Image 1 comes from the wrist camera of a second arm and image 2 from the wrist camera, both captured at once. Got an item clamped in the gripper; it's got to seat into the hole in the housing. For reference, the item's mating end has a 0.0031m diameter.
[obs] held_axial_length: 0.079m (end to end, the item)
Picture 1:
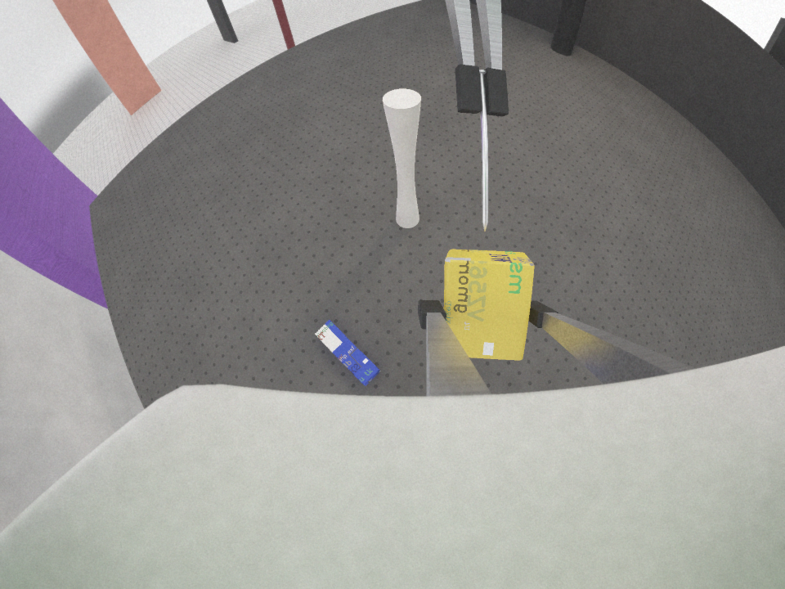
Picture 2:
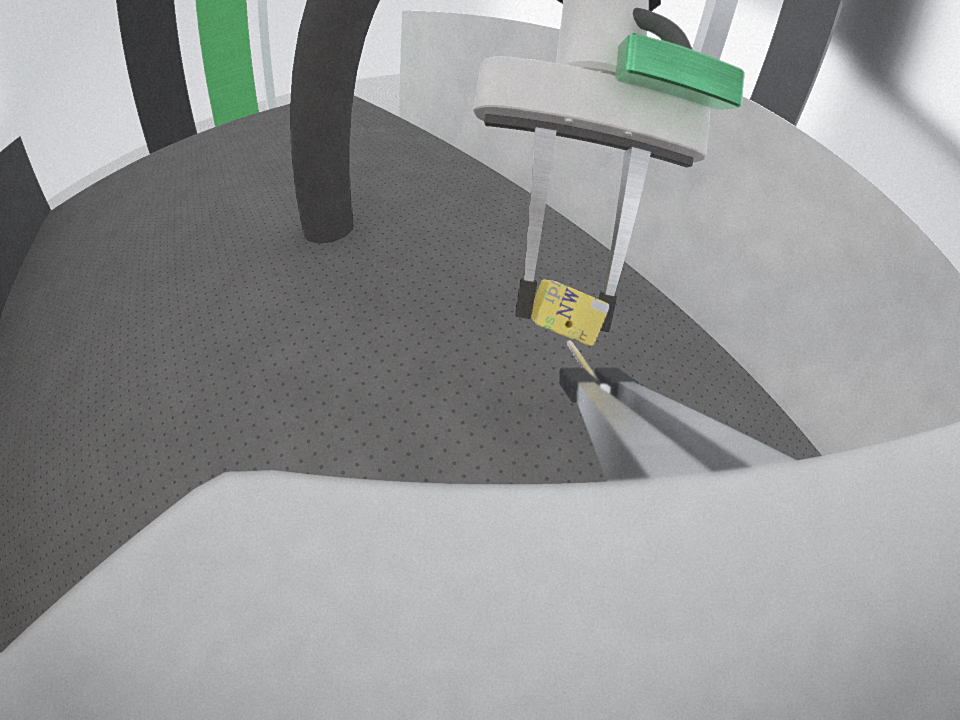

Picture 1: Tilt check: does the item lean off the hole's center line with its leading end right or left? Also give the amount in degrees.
0°
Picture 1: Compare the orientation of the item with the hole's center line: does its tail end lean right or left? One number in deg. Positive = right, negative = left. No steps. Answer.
0
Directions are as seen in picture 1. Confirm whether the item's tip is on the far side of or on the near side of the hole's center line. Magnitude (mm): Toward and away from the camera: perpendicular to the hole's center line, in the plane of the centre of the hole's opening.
far side, 7.9 mm
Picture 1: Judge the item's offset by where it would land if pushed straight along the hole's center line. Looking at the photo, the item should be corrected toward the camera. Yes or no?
Yes
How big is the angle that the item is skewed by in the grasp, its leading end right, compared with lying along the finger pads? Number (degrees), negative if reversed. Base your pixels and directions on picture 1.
-2
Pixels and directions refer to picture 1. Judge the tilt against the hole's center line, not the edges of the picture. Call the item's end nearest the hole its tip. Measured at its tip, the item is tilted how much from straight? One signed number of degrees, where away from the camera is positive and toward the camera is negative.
-3°
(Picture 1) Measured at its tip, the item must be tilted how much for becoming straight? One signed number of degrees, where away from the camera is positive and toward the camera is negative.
+3°
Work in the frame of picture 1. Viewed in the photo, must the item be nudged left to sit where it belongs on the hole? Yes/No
No
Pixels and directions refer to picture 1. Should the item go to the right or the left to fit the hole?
It should go to the right.
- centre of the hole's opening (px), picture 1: (487, 252)
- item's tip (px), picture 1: (484, 231)
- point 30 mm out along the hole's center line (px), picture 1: (488, 185)
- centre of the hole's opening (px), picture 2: (569, 324)
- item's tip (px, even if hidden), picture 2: (568, 341)
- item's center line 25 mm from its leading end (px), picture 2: (576, 353)
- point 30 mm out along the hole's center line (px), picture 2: (580, 333)
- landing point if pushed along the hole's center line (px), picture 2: (565, 338)
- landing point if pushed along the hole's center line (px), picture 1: (484, 249)
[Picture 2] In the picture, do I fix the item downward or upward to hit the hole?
Fix it upward in the picture.
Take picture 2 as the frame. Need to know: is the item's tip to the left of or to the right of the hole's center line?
left
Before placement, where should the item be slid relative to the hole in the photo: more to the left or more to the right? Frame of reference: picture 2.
It should be slid more to the right.
